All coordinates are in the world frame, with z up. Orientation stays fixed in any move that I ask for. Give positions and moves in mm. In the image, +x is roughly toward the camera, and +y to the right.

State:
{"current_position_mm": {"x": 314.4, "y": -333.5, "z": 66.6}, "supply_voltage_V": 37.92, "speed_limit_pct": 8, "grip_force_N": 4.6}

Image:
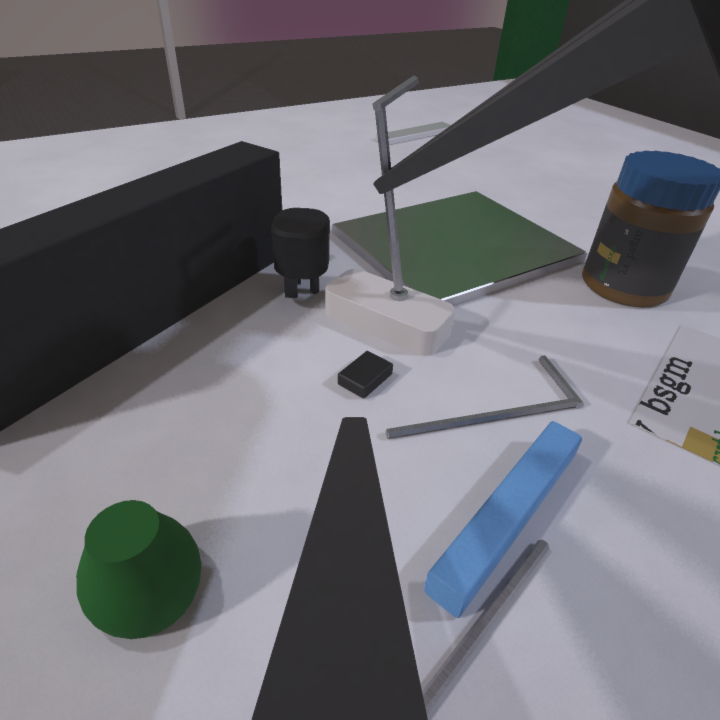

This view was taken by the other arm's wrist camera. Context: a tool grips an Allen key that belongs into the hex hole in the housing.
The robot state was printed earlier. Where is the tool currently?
{"x": 314.4, "y": -333.5, "z": 66.6}
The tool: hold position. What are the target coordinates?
{"x": 314.4, "y": -333.5, "z": 66.6}
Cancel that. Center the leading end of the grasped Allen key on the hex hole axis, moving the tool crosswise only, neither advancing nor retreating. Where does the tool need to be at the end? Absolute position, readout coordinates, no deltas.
{"x": 313.7, "y": -333.2, "z": 66.6}
